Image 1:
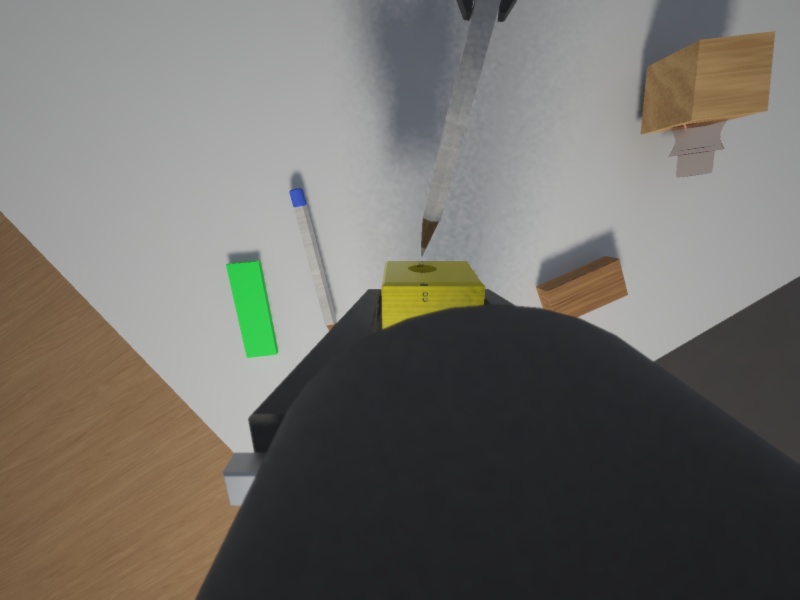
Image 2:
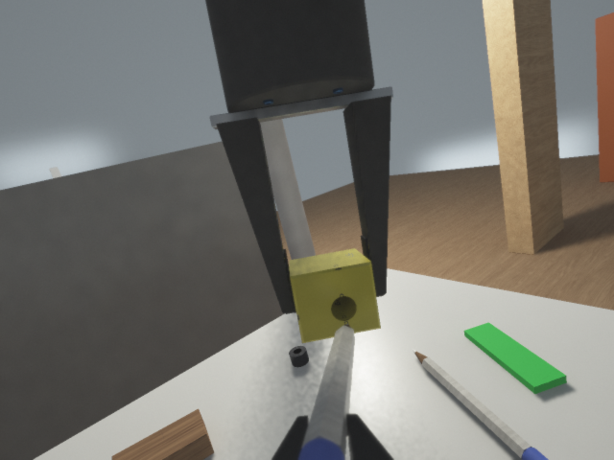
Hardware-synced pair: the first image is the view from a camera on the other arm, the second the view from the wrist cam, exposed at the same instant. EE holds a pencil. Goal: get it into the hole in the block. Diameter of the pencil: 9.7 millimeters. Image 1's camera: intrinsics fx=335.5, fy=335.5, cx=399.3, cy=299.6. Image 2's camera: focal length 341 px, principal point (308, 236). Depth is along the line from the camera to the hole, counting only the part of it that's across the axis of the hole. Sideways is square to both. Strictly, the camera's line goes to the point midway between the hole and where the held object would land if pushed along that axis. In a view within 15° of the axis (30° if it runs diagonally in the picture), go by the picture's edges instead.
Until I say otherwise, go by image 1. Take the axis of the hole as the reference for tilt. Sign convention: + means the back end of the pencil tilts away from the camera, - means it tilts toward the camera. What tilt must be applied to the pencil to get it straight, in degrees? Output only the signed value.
+9

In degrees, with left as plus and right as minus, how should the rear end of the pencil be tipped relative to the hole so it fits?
+12°

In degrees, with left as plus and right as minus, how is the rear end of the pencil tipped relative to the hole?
-12°

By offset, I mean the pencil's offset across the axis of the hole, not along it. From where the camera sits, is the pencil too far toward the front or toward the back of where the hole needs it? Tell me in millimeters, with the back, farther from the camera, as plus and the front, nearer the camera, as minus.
+7.3 mm

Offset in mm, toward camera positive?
-7.3 mm
